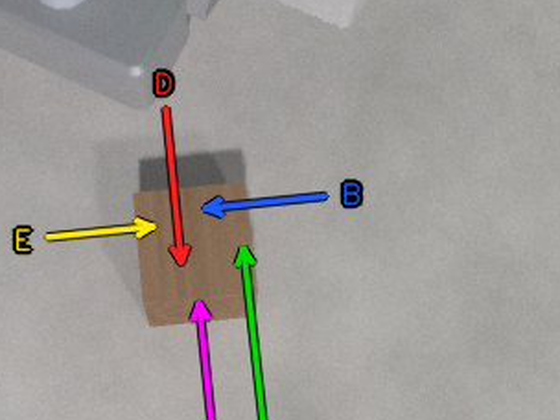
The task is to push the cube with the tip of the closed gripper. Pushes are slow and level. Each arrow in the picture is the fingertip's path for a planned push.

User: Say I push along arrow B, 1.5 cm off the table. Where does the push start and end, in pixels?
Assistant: From (324, 196) to (206, 208)

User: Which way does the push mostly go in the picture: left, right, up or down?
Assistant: left

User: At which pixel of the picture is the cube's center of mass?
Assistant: (196, 256)

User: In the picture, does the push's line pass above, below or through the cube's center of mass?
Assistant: Above it

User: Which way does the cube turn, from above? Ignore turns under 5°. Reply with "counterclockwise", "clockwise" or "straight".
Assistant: counterclockwise
